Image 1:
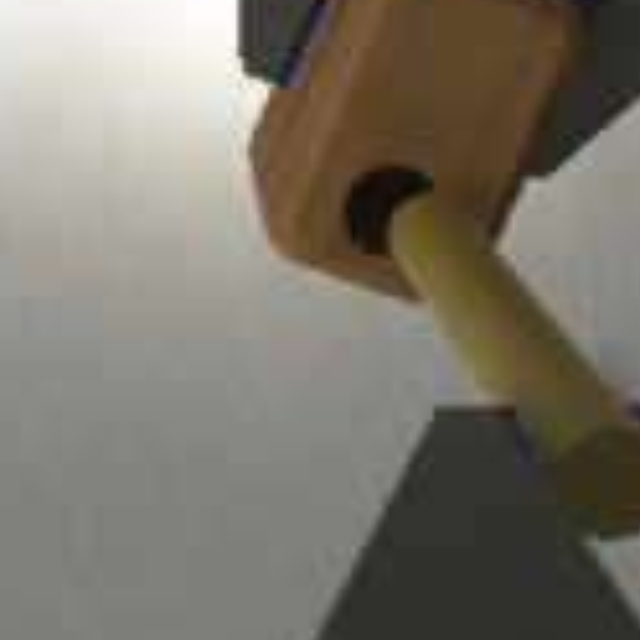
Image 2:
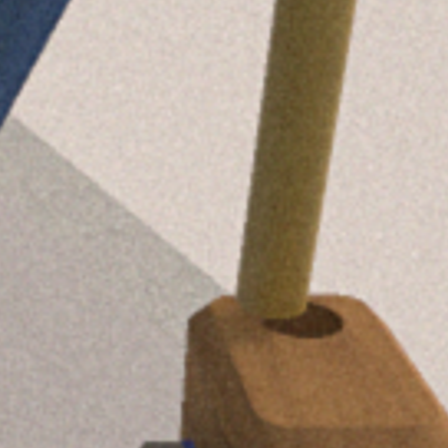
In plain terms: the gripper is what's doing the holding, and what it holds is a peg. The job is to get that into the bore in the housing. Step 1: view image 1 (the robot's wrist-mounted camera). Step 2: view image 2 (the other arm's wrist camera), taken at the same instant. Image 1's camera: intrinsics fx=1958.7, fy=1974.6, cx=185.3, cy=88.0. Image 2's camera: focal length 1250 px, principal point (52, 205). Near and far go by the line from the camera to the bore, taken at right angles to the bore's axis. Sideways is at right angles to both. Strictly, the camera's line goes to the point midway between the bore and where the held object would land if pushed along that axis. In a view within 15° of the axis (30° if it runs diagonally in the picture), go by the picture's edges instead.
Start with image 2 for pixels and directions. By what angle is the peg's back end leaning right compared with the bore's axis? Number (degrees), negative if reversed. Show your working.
Leading end at (270, 299)
20 mm back along its center line: (300, 101)
If it were straight, that would be at (289, 92)
The difference has a component of 11.7 px right
At about 11.64 px/mm, that's 11.7 / 11.64 = 1.0 mm
Its back end leans asin(1.0 / 20) = 3° that way, so its leading end points left
Answer: +3
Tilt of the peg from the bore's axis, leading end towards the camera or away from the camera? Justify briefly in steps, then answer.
Leading end at (270, 299)
20 mm back along its center line: (300, 101)
If it were straight, that would be at (289, 92)
The difference has a component of 6.5 px towards the camera
At about 3.03 px/mm, that's 6.5 / 3.03 = 2.1 mm
Its back end leans asin(2.1 / 20) = 6° that way, so its leading end points away from the camera
Answer: Away
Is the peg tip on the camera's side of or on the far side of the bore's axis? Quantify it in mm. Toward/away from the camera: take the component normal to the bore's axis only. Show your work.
Image 2: leading end at (270, 299), bore at (300, 318)
Image 1: leading end at (429, 233), bore at (391, 212)
Let g be the gap along the axis, d the offset away from image 2's camera, and s the offset to the right in image 2
s ≈ -2.9 mm
In image 2 it looks 1.4 mm out along the axis: 0.91 g + 0.42 d + 0.01 s = 1.4
In image 1 it looks 2.1 mm across the axis (right is positive): -0.86 d - 0.51 s = 2.1
Solving: g = 1.9 mm, d = -0.7 mm
Answer: Camera's side, 0.7 mm
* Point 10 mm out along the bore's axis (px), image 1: (412, 261)
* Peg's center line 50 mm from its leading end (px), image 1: (608, 477)
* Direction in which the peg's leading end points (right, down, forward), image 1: [-0.08, -0.20, 0.98]
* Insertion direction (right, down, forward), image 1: [-0.06, -0.31, 0.95]
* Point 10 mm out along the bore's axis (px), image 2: (310, 219)
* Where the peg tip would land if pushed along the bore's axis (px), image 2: (268, 318)
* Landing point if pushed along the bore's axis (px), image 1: (425, 224)
